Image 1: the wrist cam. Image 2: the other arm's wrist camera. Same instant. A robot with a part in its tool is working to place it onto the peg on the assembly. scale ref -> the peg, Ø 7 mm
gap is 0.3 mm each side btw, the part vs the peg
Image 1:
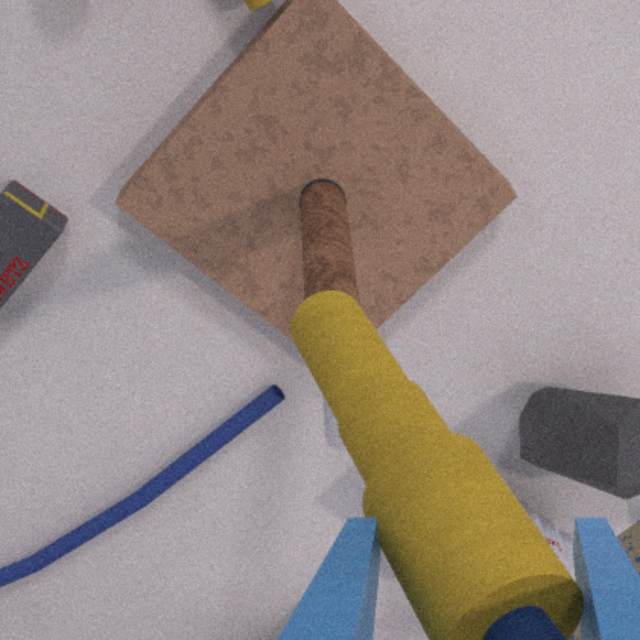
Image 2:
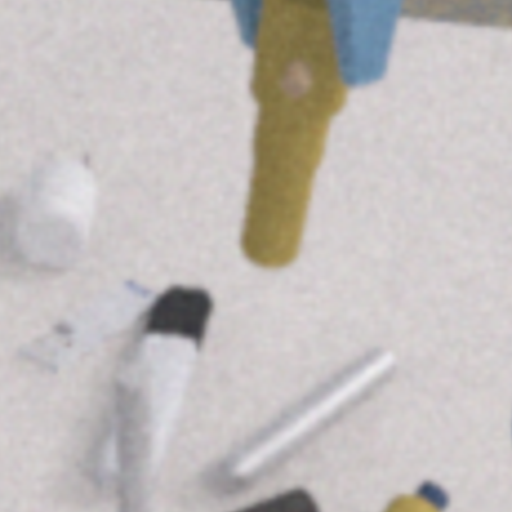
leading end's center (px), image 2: [269, 247]
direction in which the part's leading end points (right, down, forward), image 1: [-0.42, -0.60, 0.69]
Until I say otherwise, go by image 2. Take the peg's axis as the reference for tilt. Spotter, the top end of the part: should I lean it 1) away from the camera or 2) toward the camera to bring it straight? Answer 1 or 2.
1
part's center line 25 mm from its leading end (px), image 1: [383, 417]
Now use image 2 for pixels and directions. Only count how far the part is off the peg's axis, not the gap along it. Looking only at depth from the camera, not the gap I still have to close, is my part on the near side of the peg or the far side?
It's on the far side.
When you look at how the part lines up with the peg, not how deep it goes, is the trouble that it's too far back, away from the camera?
Yes
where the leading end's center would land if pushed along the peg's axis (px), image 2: [267, 313]
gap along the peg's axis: 15.1 mm
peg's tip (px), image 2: [133, 372]
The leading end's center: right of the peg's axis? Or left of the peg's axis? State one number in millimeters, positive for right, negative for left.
24.8
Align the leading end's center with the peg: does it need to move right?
no
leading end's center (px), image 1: [326, 322]
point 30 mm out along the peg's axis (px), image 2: [130, 233]
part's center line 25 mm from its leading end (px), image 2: [287, 152]
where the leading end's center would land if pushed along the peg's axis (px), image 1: [322, 279]
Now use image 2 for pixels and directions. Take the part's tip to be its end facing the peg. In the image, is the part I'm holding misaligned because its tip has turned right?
No
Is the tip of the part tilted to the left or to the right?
The tip is tilted to the left.
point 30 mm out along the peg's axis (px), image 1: [354, 542]
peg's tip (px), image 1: [344, 434]
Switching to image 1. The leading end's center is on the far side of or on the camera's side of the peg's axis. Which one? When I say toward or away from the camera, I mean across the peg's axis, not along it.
camera's side
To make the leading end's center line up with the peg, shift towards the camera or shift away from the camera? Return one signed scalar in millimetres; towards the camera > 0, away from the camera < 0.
-31.0
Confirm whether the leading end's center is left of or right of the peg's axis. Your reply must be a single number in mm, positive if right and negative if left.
-1.4
